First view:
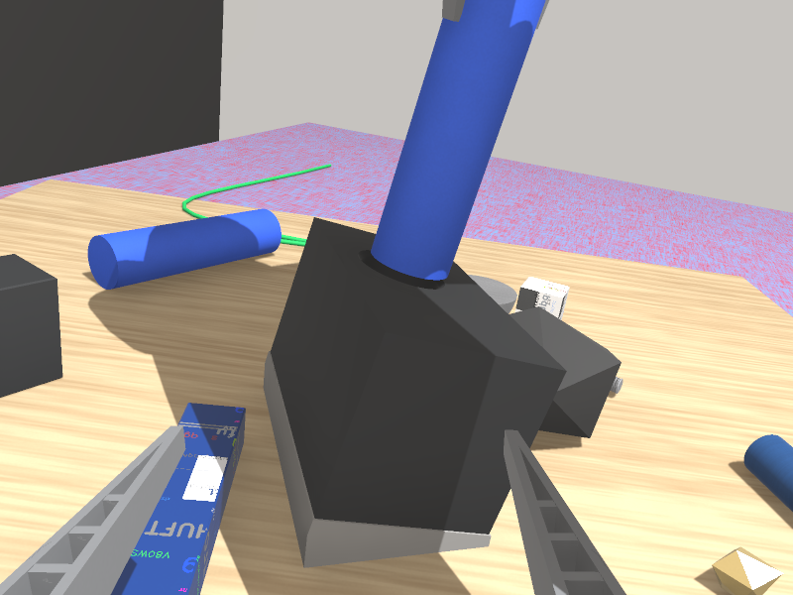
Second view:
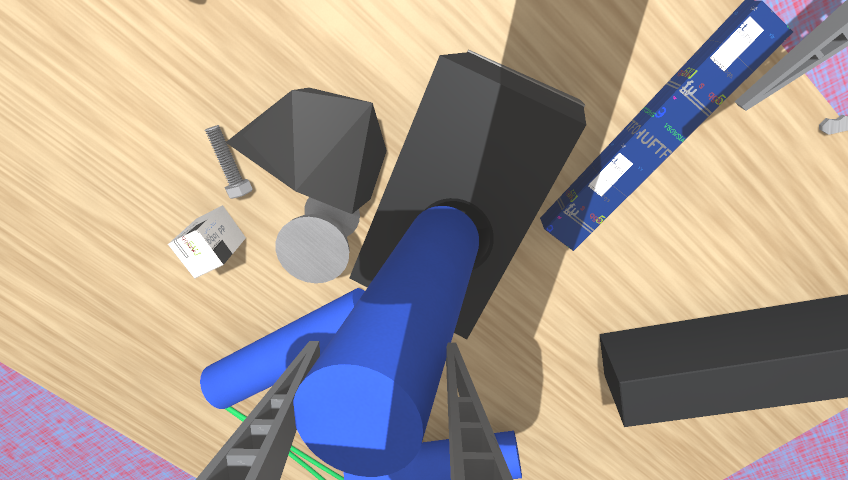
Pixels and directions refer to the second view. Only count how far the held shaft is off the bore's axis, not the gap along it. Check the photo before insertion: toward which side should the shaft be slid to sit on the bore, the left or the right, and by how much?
The right, 3.7 mm
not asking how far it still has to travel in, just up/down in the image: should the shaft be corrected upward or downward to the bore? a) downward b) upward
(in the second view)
b
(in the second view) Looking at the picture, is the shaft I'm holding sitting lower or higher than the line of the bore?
lower
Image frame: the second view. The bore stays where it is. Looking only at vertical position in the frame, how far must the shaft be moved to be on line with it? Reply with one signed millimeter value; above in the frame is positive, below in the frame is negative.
+0.9 mm
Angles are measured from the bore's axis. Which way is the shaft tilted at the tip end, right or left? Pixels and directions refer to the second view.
Left
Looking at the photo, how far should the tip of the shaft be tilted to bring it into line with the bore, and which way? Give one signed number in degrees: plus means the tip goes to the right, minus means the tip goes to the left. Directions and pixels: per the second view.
3°
